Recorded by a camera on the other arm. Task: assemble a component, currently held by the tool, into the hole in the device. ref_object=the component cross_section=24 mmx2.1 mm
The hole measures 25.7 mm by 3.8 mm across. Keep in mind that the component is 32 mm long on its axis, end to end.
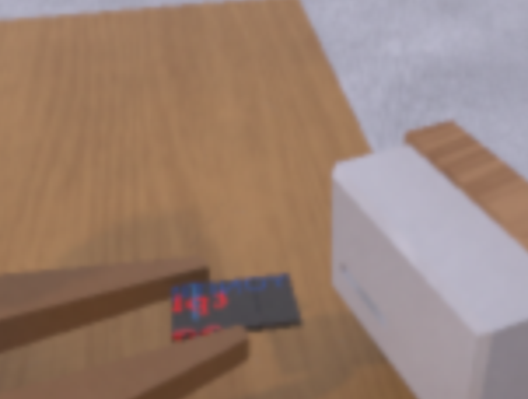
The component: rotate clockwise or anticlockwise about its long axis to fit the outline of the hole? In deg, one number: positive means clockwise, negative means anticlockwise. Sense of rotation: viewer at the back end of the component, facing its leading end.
+10
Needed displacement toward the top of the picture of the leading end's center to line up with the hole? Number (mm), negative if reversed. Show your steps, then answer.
Leading end at (295, 298), hole at (362, 294)
Gap along the axis ≈ 16.5 mm
Pushed straight in, it lands at (352, 280)
Its miss has a component of 15.9 px toward the top of the picture
Scale that way ≈ 3.81 px/mm
Offset = 15.9 / 3.81 = 4.2 mm
Answer: -4.2
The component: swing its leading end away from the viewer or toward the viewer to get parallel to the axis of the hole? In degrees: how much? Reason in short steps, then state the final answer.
If it were straight, the component would be seen about 73° from end-on
It's seen about 85° from end-on
Its back end leans 85 - 73 = 12° away from the viewer, so its leading end points toward the viewer
Answer: 12° away
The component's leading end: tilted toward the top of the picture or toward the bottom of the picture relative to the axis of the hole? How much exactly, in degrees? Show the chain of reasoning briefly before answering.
Leading end at (295, 298)
30 mm back along its center line: (179, 312)
If it were straight, that would be at (184, 332)
The difference has a component of 21.8 px toward the top of the picture
At about 3.98 px/mm, that's 21.8 / 3.98 = 5.5 mm
Its back end leans asin(5.5 / 30) = 11° that way, so its leading end points toward the bottom of the picture
Answer: 11° down
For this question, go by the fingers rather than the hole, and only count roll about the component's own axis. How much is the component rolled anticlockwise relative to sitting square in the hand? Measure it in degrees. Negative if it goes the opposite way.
+9
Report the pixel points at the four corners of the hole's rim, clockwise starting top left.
(340, 261), (386, 319), (385, 330), (340, 272)
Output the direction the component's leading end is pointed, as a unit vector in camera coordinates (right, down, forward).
[0.99, -0.12, 0.11]
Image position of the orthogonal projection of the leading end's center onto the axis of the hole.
(304, 312)
